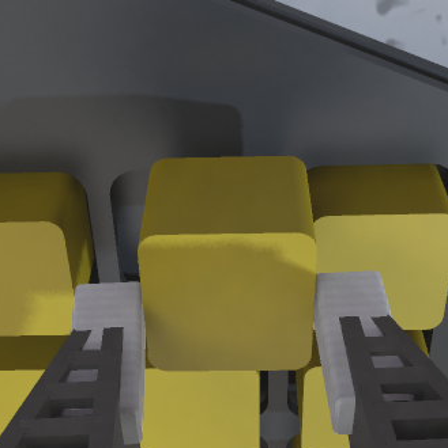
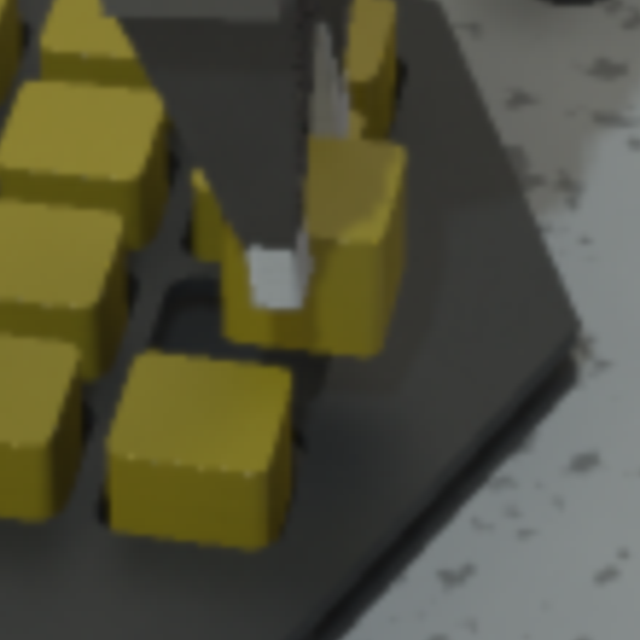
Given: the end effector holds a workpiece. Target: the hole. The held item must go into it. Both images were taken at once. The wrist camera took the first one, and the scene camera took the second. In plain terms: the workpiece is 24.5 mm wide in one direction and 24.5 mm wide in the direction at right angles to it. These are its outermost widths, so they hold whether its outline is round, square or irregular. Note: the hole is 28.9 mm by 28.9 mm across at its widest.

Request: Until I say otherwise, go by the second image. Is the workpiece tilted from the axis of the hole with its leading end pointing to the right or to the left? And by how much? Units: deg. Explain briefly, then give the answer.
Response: Leading end at x=313, y=299
20 mm back along its center line: x=313, y=196
If it were straight, that would be at x=313, y=196
The difference has a component of 0.0 px to the right
At about 6.7 px/mm, that's 0.0 / 6.7 = 0.0 mm
Its rear end leans asin(0.0 / 20) = 0° that way
Answer: 0°
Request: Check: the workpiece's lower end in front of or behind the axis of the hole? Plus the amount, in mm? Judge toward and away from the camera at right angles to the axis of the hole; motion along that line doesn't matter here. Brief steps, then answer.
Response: The second image: leading end at x=313, y=299, hole at x=241, y=340
The first image: leading end at x=229, y=224, hole at x=192, y=238
Let g be the gap along the axis, d the offset away from the second image's camera, and s the offset to the right in the second image
s ≈ 11.1 mm
In the second image it looks 6.2 mm out along the axis: 0.77 g + 0.64 d - 0.01 s = 6.2
In the first image it looks 5.8 mm across the axis (right is positive): -0.96 d - 0.29 s = 5.8
Solving: g = 16.0 mm, d = -9.4 mm
Answer: in front, 9.4 mm
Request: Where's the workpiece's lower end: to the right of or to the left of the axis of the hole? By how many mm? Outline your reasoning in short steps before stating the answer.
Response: Leading end at x=313, y=299, hole at x=241, y=340
Gap along the axis ≈ 16.1 mm
Pushed straight in, it lands at x=313, y=378
Its miss has a component of 71.4 px to the right
Scale that way ≈ 6.41 px/mm
Offset = 71.4 / 6.41 = 11.1 mm
Answer: right, 11.1 mm
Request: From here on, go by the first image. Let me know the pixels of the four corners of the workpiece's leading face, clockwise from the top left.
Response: x=148, y=158, x=307, y=155, x=301, y=284, x=159, y=286
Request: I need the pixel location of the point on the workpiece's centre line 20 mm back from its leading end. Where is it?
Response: x=228, y=297
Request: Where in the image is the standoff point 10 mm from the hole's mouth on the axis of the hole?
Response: x=190, y=268
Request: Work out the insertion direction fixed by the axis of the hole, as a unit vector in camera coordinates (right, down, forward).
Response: [0.03, -0.62, 0.78]
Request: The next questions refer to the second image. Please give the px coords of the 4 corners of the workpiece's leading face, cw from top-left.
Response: x=249, y=241, x=406, y=259, x=380, y=359, x=219, y=340
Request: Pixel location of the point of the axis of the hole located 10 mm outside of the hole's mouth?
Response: x=241, y=291
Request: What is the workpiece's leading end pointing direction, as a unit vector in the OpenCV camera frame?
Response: [0.09, 0.78, 0.62]
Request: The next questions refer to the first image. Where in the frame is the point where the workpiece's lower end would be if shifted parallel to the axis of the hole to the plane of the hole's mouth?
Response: x=229, y=177
